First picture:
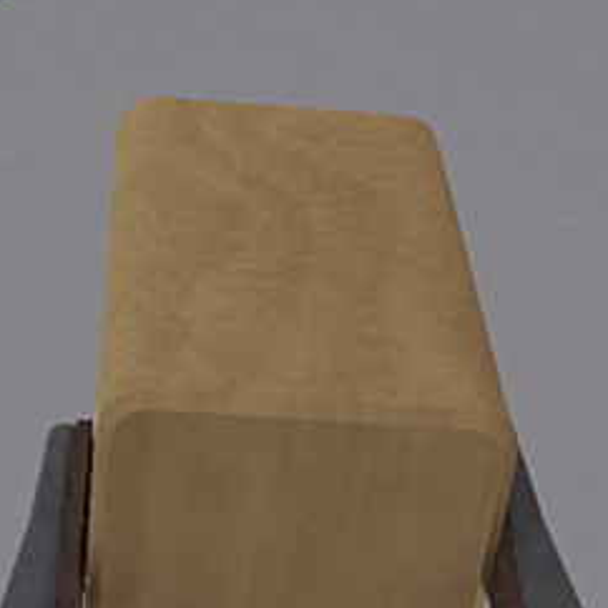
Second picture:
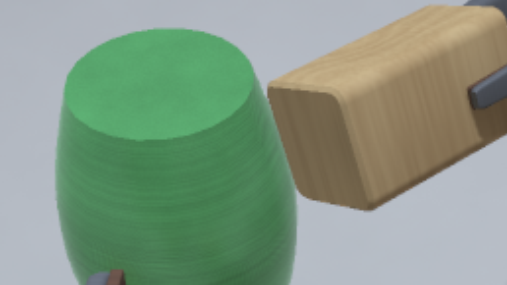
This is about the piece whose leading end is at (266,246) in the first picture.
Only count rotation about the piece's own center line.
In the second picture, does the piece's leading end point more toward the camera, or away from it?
toward
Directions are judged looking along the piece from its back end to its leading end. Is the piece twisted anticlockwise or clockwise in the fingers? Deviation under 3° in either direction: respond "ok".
clockwise
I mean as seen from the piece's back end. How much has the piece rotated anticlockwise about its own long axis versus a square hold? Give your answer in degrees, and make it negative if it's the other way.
-5.0
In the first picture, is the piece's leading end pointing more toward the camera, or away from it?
away
